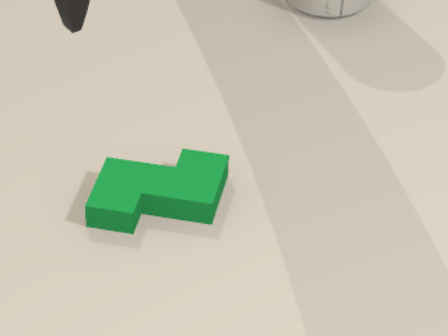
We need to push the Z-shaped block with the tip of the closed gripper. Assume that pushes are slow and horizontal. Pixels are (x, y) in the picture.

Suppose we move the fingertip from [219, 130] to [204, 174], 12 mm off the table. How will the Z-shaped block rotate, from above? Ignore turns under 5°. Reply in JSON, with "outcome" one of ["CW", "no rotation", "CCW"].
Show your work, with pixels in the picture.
In the picture, it goes mostly down.
The center of mass is at [158, 190]. Projected to the push's height, it's at [158, 185].
The push's line passes right of the center of mass.
Pushing down, right of the center of mass, turns it clockwise.
Answer: {"outcome": "CW"}
